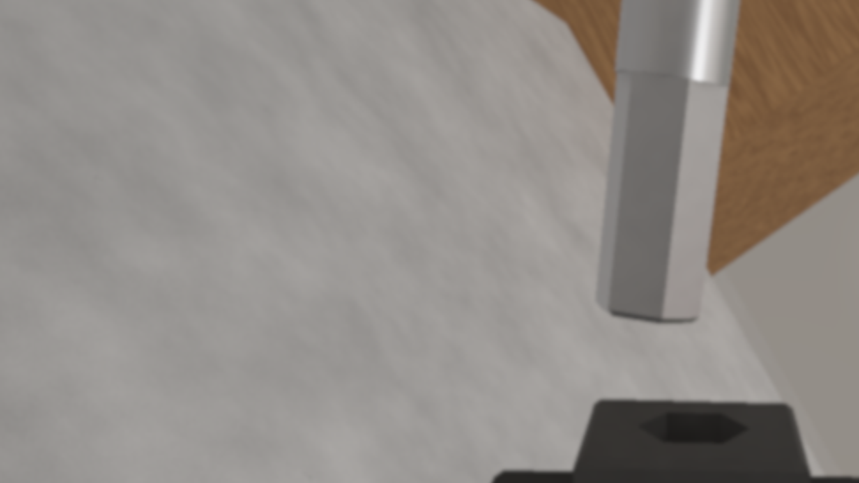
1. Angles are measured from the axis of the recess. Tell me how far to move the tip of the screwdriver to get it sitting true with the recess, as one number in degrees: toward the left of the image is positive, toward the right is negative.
-6°
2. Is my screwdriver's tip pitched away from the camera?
No.
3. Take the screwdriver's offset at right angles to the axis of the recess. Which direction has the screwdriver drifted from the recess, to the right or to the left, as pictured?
It has drifted to the left.
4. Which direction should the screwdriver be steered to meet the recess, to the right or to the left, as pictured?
It should be steered to the right.
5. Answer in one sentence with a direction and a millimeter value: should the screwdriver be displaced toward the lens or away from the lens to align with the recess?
It should be displaced 1.1 mm away from the lens.
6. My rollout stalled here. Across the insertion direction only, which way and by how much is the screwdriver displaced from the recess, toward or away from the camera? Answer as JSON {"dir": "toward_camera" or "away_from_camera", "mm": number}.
{"dir": "toward_camera", "mm": 1.1}
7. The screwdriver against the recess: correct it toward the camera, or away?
away
